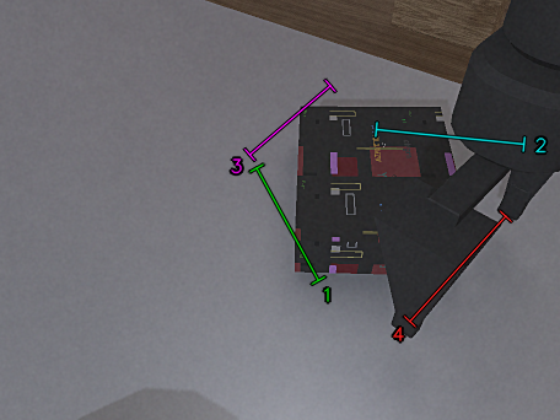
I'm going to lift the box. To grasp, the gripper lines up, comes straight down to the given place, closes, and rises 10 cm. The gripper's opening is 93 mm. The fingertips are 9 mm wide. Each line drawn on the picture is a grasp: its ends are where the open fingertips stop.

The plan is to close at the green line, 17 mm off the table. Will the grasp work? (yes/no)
no
